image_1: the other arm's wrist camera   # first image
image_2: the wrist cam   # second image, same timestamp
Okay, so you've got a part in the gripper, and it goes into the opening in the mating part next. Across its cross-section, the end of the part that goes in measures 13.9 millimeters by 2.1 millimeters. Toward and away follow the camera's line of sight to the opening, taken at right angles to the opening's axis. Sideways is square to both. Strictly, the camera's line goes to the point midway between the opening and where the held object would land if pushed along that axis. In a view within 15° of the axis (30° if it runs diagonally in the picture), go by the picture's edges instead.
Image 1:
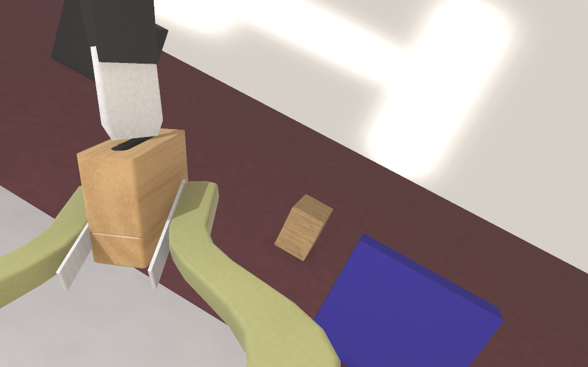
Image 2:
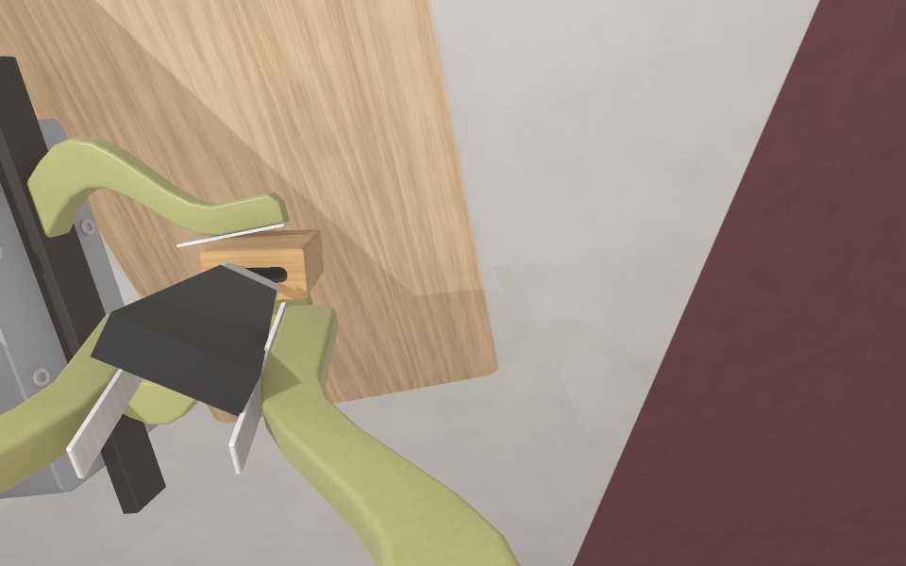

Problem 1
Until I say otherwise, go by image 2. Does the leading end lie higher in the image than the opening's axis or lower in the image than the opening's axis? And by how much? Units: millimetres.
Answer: 0.0 mm
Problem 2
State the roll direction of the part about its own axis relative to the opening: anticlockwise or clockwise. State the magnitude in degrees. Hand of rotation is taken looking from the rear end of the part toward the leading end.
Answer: 29° clockwise
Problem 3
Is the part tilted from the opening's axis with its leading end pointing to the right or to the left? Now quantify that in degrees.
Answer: 9° left
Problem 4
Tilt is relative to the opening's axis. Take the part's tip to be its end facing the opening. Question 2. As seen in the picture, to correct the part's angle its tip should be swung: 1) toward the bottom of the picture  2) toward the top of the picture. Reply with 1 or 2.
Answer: 2
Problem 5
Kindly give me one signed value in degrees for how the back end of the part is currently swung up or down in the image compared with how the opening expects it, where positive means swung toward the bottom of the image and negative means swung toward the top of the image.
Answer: -7°
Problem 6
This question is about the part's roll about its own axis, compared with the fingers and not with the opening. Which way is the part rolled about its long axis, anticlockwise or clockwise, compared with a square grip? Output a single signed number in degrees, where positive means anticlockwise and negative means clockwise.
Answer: -29
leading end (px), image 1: (135,137)
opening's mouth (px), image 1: (136,140)
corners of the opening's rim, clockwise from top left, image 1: (113,149), (147,133), (156,133), (123,150)
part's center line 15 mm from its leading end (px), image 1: (126,65)
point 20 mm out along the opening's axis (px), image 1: (125,43)
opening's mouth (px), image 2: (254,275)
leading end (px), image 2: (253,276)
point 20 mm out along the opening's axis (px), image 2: (227,300)
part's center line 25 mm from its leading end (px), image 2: (238,293)
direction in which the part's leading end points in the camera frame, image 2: [-0.18, -0.15, 0.97]
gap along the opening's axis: 0.7 mm
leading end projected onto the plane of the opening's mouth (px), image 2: (254,275)
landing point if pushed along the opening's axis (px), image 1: (136,140)
